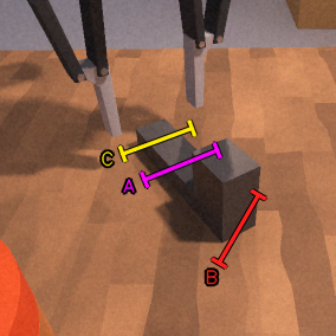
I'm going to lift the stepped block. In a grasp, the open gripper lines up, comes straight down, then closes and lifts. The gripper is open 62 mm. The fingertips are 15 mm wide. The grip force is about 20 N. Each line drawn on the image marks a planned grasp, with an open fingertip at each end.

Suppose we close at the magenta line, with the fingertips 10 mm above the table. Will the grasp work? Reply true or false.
true
